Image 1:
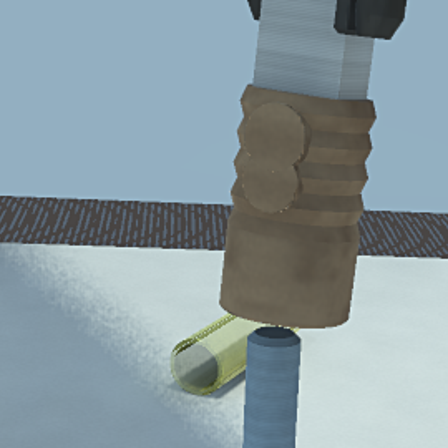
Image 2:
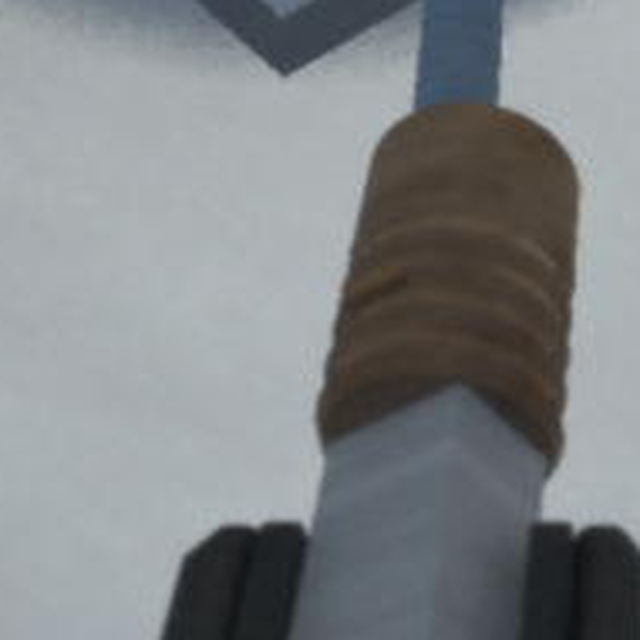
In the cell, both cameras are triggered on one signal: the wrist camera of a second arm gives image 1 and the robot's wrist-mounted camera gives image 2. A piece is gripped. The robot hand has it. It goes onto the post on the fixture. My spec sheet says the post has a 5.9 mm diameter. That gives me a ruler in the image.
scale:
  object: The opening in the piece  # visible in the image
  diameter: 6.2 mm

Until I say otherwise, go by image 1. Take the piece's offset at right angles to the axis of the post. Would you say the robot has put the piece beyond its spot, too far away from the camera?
No

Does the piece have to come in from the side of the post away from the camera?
No

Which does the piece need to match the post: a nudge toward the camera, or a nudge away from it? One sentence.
It needs a nudge away from the camera.

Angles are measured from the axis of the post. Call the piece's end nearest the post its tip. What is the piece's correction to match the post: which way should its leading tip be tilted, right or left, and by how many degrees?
Right, 4 degrees

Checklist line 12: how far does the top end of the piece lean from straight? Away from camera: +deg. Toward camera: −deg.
5°

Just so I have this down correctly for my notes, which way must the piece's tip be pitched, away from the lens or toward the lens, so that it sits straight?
Away

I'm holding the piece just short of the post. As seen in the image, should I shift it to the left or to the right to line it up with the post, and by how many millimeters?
To the left, 1 mm

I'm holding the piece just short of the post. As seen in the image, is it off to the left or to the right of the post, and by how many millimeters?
To the right, 1 mm

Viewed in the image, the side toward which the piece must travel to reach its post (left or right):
Left
